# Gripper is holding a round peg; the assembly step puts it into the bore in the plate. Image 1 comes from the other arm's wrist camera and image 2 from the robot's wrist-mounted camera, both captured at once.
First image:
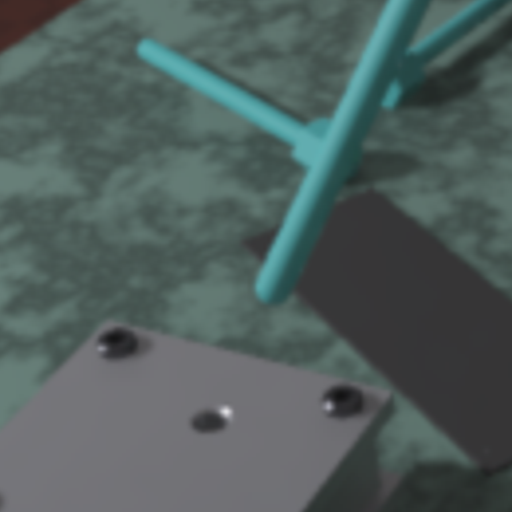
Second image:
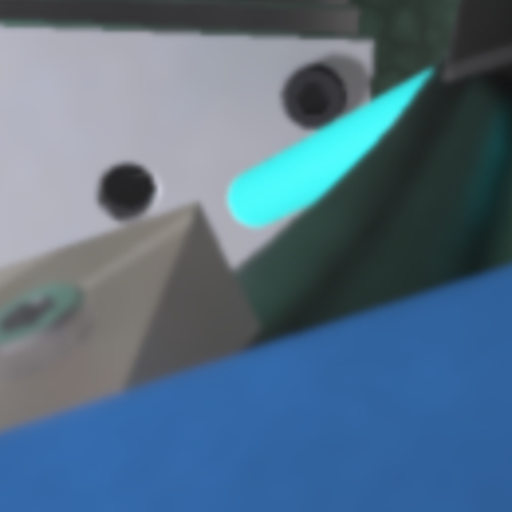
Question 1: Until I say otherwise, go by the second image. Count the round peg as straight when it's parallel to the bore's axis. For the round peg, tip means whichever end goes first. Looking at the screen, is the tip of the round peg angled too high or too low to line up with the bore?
Too low
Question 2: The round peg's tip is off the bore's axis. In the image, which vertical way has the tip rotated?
Down
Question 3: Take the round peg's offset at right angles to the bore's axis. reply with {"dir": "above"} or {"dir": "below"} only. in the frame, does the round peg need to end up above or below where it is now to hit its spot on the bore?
{"dir": "below"}
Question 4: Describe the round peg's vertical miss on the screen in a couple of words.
Too far up
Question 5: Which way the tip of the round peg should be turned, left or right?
It should be turned to the right.
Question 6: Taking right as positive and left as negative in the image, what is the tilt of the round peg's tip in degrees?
-22°
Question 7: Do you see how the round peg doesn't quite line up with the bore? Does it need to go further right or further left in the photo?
It needs to go further left.
